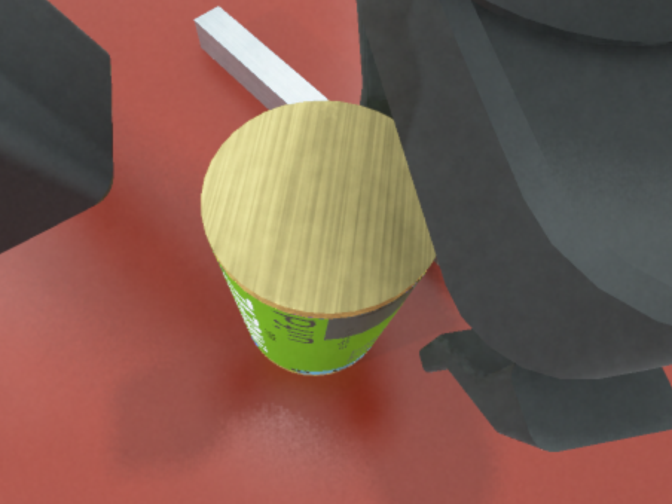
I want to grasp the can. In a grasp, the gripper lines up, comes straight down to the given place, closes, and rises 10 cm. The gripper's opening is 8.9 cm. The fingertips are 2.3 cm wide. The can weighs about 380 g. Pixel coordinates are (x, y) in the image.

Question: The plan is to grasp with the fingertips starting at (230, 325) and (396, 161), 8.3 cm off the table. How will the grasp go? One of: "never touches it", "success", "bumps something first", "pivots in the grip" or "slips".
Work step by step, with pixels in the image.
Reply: Way in: clear.
The fingers overlap it by 2.7 cm from their tips.
Width at the pads: 7.3 cm
Once gripped, the pads press on it head-on.
Weight: about 380 g
Center of mass: (318, 266), 0.1 cm horizontally from the middle of where it's gripped
The pads can hold that.
Answer: success
